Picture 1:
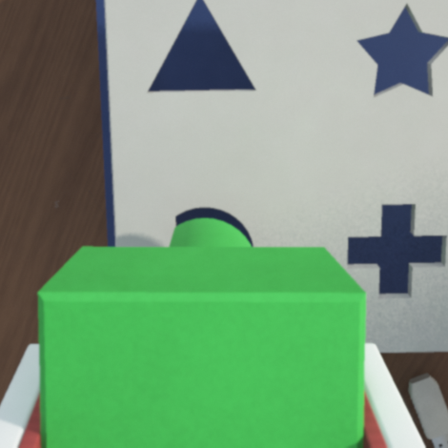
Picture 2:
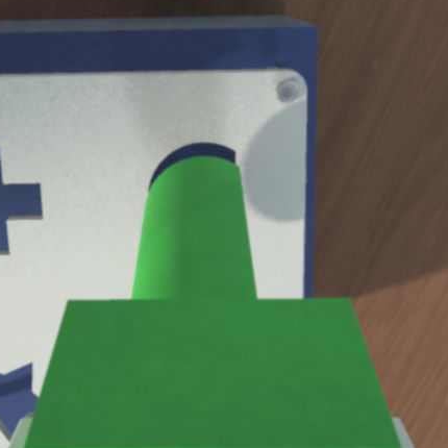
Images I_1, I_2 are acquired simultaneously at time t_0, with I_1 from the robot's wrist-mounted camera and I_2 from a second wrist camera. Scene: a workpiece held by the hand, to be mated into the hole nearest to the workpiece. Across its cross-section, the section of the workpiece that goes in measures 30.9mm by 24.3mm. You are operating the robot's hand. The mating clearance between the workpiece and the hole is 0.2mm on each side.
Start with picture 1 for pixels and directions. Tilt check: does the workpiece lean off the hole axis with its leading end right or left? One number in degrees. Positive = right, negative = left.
0.4
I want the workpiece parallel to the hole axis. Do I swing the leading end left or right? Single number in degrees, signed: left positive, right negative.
0.4
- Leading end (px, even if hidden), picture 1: (204, 269)
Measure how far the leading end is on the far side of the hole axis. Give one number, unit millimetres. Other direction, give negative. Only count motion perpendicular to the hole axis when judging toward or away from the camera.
-0.2
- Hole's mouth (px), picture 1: (204, 255)
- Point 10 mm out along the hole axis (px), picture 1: (204, 265)
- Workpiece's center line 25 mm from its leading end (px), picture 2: (205, 253)
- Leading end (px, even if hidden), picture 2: (204, 212)
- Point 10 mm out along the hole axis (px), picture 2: (204, 207)
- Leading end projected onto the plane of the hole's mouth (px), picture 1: (204, 254)
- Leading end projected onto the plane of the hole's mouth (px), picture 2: (204, 198)
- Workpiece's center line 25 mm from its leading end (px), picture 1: (204, 288)
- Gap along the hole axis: 14.3 mm
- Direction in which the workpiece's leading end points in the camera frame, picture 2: [-0.01, -0.43, 0.90]
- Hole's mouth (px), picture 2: (204, 198)
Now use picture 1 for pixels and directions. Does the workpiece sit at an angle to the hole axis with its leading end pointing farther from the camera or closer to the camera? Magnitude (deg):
7.5° farther
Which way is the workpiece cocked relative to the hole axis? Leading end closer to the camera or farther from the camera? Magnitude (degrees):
7.5° farther
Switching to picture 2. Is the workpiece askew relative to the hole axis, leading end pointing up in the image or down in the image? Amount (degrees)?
7.5° up
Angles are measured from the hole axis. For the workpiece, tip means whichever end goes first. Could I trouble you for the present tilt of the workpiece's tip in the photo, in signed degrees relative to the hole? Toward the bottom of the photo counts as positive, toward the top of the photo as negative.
-7.5°
